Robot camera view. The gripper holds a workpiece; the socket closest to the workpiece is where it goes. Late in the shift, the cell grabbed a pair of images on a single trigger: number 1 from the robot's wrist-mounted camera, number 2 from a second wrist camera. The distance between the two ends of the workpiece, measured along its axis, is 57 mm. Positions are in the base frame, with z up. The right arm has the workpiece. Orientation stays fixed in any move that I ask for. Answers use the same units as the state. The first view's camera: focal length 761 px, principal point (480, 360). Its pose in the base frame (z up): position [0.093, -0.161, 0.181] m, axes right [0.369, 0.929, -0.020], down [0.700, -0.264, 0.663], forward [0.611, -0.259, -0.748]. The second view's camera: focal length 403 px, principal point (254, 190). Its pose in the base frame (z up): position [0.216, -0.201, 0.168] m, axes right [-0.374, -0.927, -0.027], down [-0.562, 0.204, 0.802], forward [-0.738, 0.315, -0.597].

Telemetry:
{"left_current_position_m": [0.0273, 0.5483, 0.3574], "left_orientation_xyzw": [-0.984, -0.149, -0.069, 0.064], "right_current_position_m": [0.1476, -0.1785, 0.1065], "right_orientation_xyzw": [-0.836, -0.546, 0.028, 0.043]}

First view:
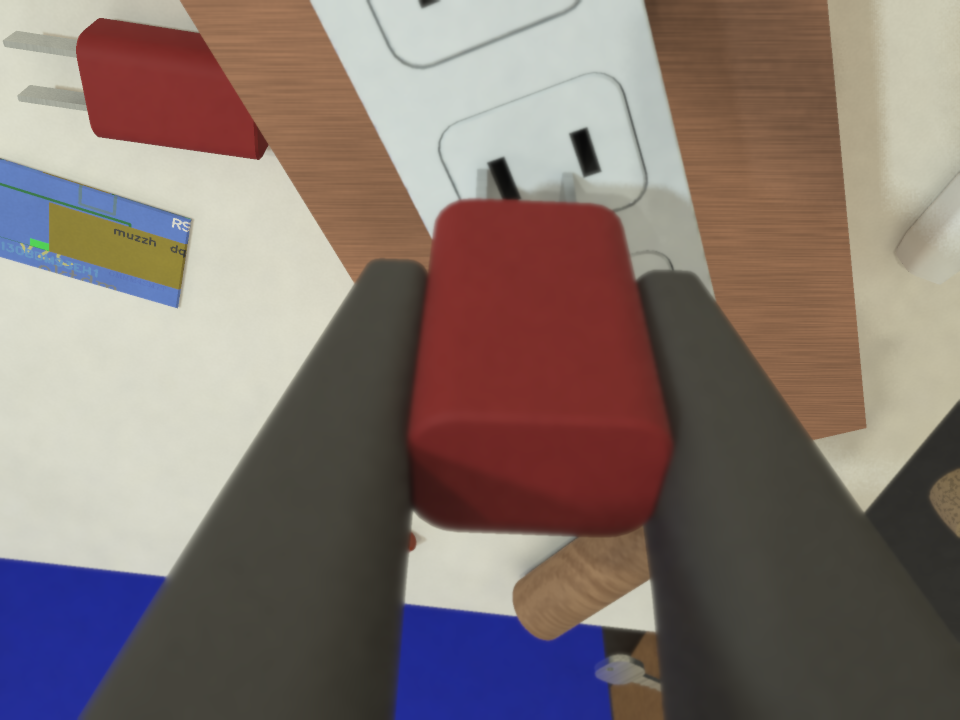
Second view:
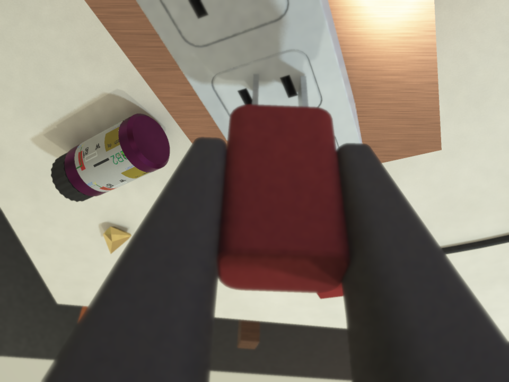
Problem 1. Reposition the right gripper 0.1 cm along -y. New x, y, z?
[0.1476, -0.1795, 0.1065]
